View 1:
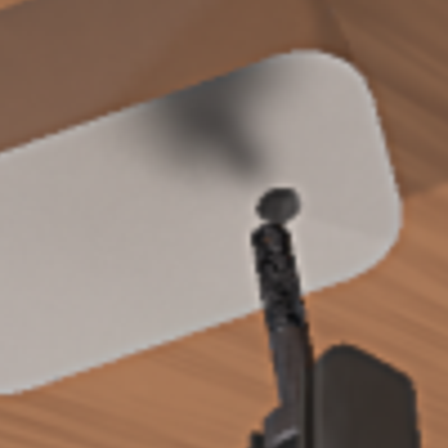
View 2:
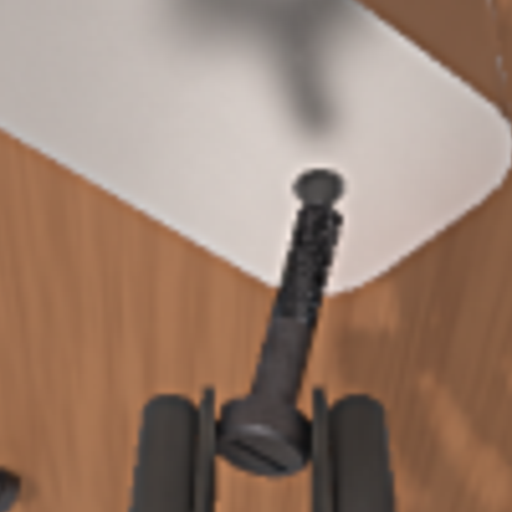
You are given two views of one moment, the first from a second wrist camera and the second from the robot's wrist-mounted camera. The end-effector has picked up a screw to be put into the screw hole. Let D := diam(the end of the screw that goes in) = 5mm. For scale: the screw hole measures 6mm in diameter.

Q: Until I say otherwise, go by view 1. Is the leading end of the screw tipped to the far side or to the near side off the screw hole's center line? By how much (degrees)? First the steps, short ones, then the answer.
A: Leading end at [269, 233]
20 mm back along its center line: [296, 373]
If it were straight, that would be at [302, 346]
The difference has a component of 27.2 px to the far side
At about 6.24 px/mm, that's 27.2 / 6.24 = 4.4 mm
Its tail end leans asin(4.4 / 20) = 13° that way, so its leading end points to the near side
Answer: 13 degrees to the near side
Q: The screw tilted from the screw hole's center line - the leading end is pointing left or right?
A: right
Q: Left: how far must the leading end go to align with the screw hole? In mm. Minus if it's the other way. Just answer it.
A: -2.1
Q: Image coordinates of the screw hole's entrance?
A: [279, 206]
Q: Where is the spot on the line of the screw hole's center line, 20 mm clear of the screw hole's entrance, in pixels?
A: [311, 310]
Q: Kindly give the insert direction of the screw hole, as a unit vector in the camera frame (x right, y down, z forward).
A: [-0.21, -0.70, 0.69]
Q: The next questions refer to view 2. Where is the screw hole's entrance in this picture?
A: [319, 188]
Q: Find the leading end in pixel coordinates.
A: [320, 215]
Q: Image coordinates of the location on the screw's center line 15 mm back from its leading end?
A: [291, 329]
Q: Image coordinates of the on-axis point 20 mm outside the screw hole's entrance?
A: [322, 325]
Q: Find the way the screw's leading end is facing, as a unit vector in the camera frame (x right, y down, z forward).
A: [0.22, -0.82, 0.52]
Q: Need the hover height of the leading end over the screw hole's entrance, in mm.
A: 7.2
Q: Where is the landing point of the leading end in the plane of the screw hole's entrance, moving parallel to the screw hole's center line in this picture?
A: [319, 168]
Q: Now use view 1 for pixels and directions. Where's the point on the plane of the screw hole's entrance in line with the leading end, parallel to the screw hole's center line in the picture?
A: [259, 198]
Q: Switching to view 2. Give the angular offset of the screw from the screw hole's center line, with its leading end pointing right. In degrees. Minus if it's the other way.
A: 12
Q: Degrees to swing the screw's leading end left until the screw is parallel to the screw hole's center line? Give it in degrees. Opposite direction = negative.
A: 12
